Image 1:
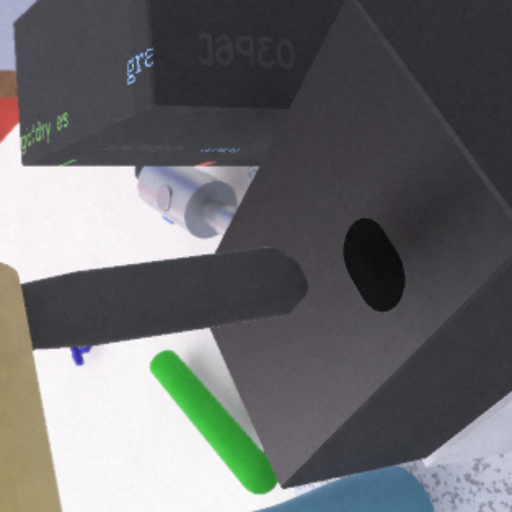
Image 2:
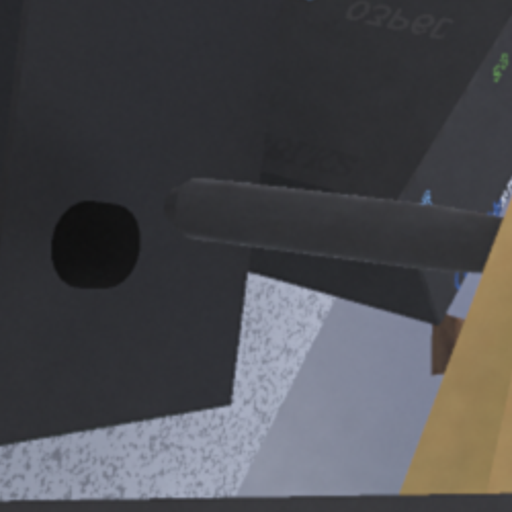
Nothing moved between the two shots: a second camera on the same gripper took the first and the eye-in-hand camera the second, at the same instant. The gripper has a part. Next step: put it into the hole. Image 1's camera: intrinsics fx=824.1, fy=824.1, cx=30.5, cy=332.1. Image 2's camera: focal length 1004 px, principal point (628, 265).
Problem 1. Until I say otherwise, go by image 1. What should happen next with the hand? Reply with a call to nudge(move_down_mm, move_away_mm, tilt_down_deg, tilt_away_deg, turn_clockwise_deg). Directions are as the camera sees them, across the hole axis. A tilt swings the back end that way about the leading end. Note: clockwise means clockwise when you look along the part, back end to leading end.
nudge(-0.4, -8.1, 0, 0, 1)
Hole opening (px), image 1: (372, 264)
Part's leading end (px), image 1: (295, 278)
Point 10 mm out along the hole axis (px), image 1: (322, 271)
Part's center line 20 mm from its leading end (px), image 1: (194, 292)
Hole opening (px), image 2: (98, 245)
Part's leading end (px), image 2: (183, 206)
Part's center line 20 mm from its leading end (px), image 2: (305, 221)
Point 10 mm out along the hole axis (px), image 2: (158, 253)
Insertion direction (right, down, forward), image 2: [-0.97, -0.12, 0.23]
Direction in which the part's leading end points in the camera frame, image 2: [-0.97, -0.12, 0.23]
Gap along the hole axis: 10.1 mm
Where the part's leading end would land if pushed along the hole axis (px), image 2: (124, 199)
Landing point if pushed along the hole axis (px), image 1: (343, 271)
